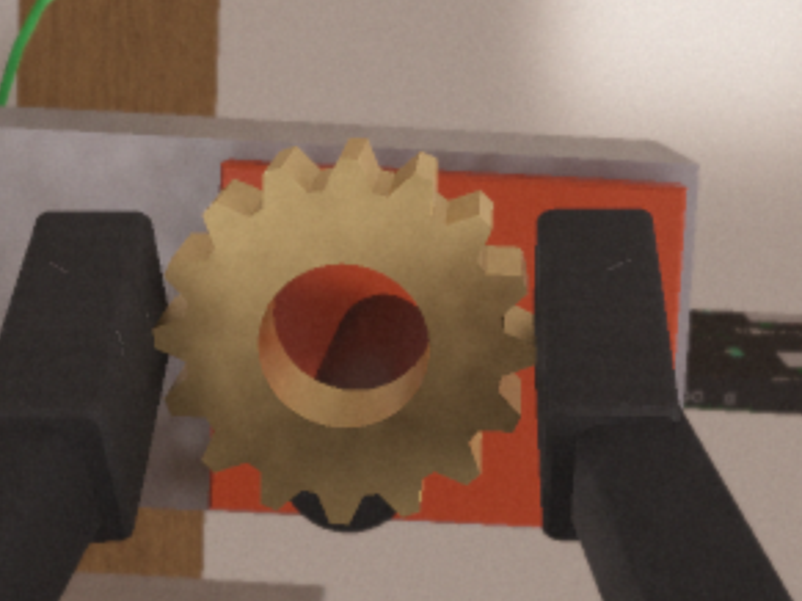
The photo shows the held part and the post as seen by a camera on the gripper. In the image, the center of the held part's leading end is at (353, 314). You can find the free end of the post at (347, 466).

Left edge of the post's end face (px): (279, 466)
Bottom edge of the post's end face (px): (348, 533)
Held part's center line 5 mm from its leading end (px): (348, 332)
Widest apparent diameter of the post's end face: 137 px
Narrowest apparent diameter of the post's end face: 132 px
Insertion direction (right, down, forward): [0.01, -0.10, 0.99]
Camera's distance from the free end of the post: 14.2 cm
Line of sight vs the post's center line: 17 deg
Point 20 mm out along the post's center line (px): (327, 538)
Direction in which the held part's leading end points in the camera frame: [0.03, -0.23, 0.97]
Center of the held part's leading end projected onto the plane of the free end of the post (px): (358, 304)
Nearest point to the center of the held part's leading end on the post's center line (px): (343, 482)
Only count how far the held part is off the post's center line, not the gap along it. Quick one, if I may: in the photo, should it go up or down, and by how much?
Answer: Down, 15.1 mm
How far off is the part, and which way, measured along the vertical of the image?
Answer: 15.1 mm toward the top
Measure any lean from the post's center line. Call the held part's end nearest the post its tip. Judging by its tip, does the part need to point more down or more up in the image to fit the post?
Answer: down
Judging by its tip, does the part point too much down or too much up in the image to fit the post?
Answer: up
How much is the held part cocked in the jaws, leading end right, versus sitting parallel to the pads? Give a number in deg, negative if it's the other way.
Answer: +1
